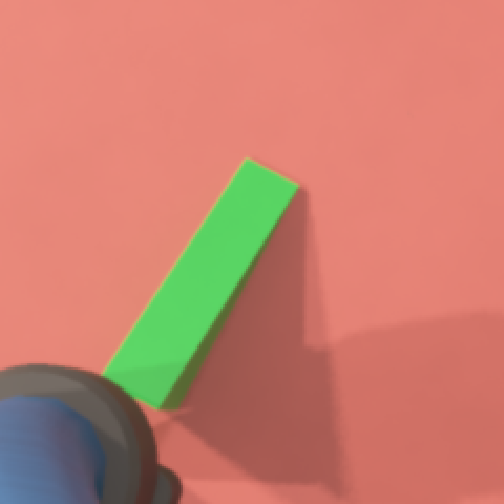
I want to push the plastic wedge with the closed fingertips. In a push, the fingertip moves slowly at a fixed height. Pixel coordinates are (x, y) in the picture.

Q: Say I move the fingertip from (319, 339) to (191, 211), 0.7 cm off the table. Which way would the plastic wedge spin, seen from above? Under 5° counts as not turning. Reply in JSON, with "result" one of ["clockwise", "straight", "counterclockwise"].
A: {"result": "counterclockwise"}
